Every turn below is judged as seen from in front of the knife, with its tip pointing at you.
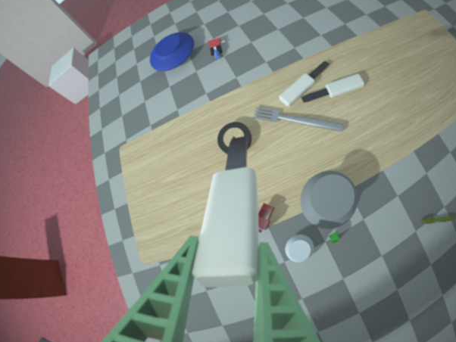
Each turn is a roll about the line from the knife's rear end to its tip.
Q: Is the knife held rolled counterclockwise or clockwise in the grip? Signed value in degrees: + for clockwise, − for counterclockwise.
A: 18
